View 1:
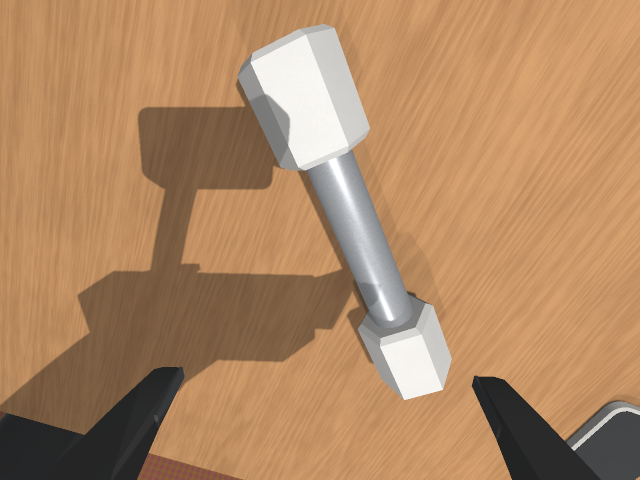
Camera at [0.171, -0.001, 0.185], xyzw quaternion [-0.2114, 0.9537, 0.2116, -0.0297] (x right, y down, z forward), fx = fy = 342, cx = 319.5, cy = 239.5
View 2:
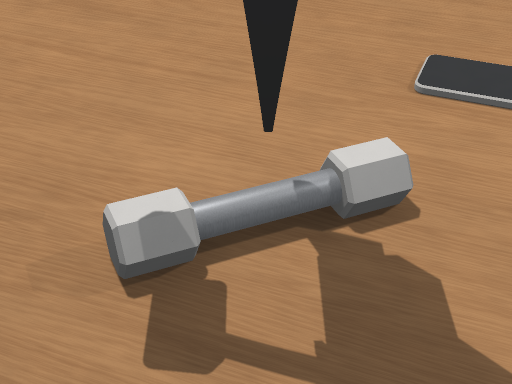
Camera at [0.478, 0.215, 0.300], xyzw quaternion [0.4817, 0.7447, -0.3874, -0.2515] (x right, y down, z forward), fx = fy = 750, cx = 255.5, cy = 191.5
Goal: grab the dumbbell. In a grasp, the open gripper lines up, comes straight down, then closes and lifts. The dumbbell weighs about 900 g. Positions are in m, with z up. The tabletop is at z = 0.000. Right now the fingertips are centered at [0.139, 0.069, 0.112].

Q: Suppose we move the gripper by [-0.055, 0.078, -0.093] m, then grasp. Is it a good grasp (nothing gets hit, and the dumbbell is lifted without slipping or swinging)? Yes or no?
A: No

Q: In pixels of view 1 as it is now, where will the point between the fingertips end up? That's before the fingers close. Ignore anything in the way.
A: [355, 372]

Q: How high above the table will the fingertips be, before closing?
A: 0.018 m

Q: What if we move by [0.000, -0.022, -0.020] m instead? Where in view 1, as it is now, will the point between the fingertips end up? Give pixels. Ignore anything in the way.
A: [356, 281]

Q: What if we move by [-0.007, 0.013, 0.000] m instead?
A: [329, 412]
